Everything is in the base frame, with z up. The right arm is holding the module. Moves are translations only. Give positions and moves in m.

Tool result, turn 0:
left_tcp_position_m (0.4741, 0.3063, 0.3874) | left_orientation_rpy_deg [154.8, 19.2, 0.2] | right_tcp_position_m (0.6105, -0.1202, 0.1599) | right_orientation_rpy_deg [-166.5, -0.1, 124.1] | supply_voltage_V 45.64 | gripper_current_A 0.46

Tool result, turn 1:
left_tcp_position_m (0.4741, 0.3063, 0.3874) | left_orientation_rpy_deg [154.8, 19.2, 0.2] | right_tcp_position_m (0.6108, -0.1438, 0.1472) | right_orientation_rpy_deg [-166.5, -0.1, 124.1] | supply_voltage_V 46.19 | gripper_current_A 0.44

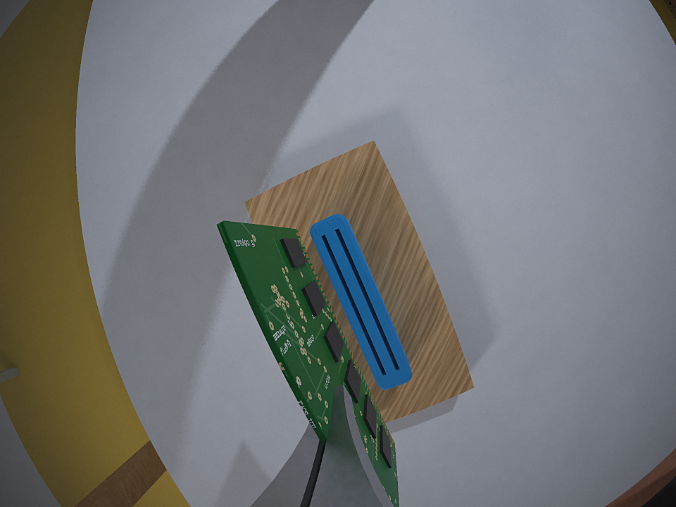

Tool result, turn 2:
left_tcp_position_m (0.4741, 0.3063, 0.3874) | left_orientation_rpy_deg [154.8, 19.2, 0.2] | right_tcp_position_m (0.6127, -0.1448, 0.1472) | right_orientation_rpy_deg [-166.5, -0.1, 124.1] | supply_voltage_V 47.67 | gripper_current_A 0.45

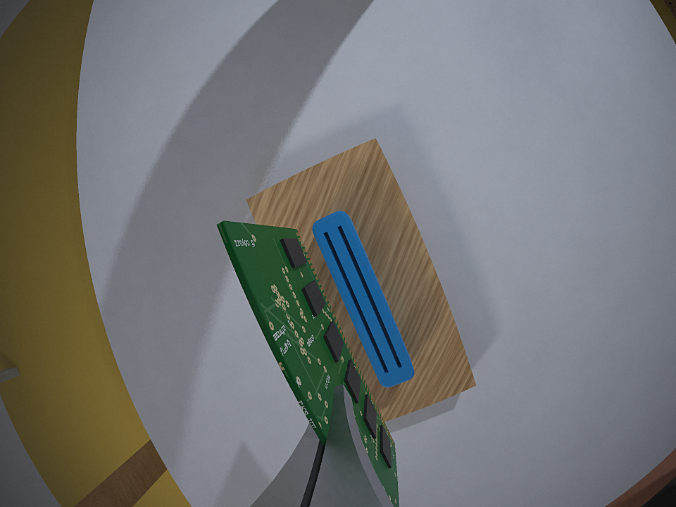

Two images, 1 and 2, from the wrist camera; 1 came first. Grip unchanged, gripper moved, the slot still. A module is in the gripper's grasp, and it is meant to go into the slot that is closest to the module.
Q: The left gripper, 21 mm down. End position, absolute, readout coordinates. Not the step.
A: (0.4741, 0.3063, 0.3664)
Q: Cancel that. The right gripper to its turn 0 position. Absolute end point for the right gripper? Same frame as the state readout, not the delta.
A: (0.6105, -0.1202, 0.1599)
